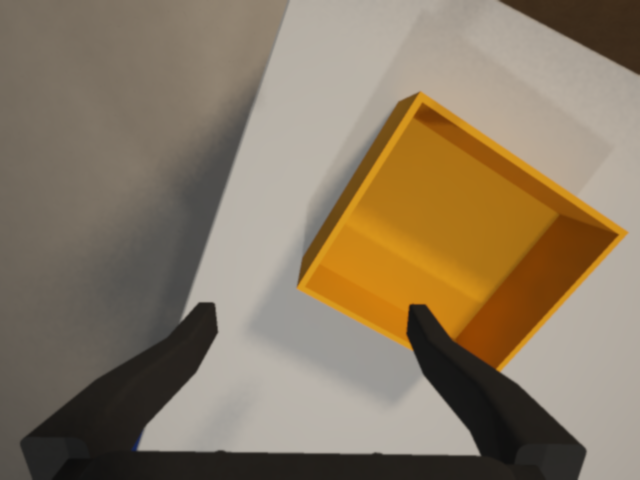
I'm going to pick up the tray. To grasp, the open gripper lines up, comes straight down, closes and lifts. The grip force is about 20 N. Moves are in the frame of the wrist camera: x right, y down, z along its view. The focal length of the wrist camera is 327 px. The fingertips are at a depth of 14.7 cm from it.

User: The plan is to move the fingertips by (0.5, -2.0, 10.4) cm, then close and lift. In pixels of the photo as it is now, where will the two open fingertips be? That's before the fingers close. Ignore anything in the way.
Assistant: (266, 259) and (378, 260)

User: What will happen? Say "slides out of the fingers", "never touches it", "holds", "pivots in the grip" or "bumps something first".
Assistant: holds

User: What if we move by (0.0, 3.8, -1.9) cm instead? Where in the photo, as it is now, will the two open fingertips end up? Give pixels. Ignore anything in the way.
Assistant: (201, 427) and (420, 430)

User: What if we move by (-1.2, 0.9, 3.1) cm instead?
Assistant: (213, 320) and (370, 322)

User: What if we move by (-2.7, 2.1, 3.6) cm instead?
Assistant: (190, 340) and (342, 342)
